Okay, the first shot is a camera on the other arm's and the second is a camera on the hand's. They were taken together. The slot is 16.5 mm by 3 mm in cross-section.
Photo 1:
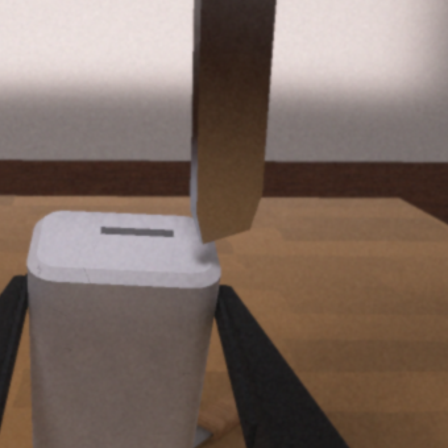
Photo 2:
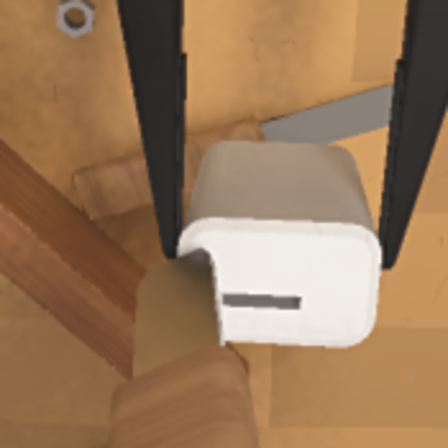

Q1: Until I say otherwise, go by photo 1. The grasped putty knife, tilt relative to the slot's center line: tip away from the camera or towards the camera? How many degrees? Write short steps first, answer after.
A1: Tip at (225, 235)
30 mm back along its center line: (231, 96)
If it were straight, that would be at (247, 98)
The difference has a component of 1.5 px away from the camera
At about 1.94 px/mm, that's 1.5 / 1.94 = 0.8 mm
Its rear end leans asin(0.8 / 30) = 2° that way, so its tip points towards the camera
Answer: Towards, 2°
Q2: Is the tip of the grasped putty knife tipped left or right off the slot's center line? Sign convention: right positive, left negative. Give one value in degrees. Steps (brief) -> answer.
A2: Tip at (225, 235)
30 mm back along its center line: (231, 96)
If it were straight, that would be at (247, 98)
The difference has a component of 15.3 px left
At about 5.59 px/mm, that's 15.3 / 5.59 = 2.7 mm
Its rear end leans asin(2.7 / 30) = 5° that way, so its tip points right
Answer: 5
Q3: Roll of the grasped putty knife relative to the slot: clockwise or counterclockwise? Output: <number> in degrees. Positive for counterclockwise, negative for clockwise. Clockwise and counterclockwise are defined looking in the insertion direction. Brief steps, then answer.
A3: Across its tip, its midline runs from (201, 243) to (248, 228)
Matched to the slot, that would run from (196, 236) to (253, 235)
So it's rolled about 27° counterclockwise
Answer: 27
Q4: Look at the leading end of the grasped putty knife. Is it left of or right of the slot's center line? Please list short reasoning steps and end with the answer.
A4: Tip at (225, 235), slot at (137, 231)
Gap along the axis ≈ 6.3 mm
Pushed straight in, it lands at (221, 260)
Its miss has a component of 86.7 px right
Scale that way ≈ 4.64 px/mm
Offset = 86.7 / 4.64 = 18.7 mm
Answer: Right
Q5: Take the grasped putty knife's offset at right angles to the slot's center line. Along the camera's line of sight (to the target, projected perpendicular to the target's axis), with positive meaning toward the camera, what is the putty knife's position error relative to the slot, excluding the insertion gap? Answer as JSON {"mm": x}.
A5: {"mm": 7.0}
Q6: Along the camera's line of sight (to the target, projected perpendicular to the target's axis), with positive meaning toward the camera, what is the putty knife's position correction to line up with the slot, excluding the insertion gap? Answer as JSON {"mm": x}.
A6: {"mm": -7.0}
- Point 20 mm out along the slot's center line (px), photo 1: (143, 152)
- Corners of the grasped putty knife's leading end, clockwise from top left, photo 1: (199, 242), (246, 227), (249, 229), (202, 244)
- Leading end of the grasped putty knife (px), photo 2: (175, 261)
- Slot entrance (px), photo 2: (261, 301)
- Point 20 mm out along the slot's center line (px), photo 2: (259, 333)
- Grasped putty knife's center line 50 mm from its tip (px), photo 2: (178, 359)
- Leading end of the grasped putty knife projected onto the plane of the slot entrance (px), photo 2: (178, 252)
